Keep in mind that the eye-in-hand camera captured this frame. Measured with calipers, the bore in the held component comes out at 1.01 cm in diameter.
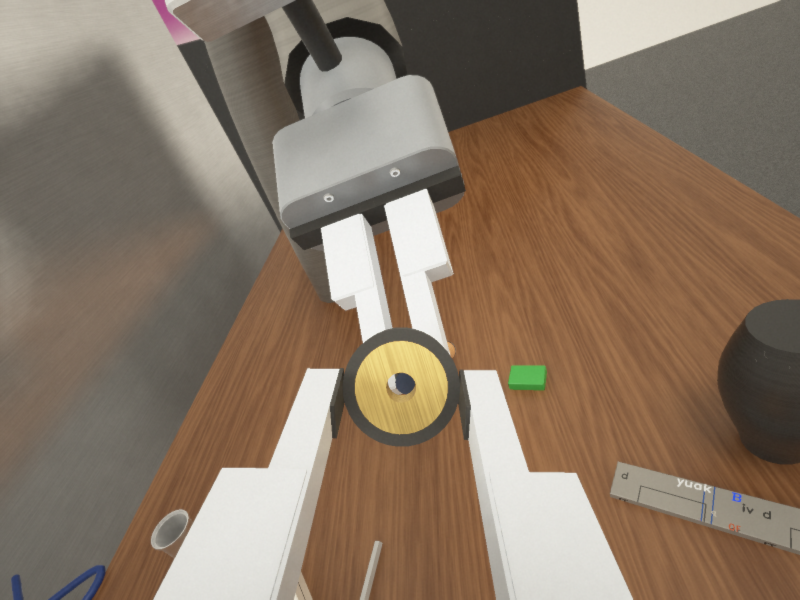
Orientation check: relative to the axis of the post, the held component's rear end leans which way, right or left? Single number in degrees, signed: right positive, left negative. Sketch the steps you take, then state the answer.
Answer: Leading end at (401, 381)
10 mm back along its center line: (401, 386)
If it were straight, that would be at (395, 385)
The difference has a component of 5.4 px right
At about 2.84 px/mm, that's 5.4 / 2.84 = 1.9 mm
Its rear end leans asin(1.9 / 10) = 11° that way, so its leading end points left
Final answer: 11
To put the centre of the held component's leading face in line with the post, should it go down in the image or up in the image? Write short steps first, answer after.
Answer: Leading end at (401, 381), post at (406, 382)
Gap along the axis ≈ 11.4 mm
Pushed straight on, it lands at (407, 376)
Its miss has a component of 6.0 px up in the image
Scale that way ≈ 2.57 px/mm
Offset = 6.0 / 2.57 = 2.3 mm
Final answer: Down
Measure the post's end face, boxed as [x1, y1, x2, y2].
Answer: [395, 371, 417, 394]
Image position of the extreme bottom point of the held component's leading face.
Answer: (401, 435)
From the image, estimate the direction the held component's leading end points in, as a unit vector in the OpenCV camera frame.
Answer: [0.02, 0.02, 1.00]
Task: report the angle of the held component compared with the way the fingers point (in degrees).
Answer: 24°
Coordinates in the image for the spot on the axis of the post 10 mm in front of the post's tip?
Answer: (401, 387)
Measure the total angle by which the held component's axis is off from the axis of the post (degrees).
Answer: 11°
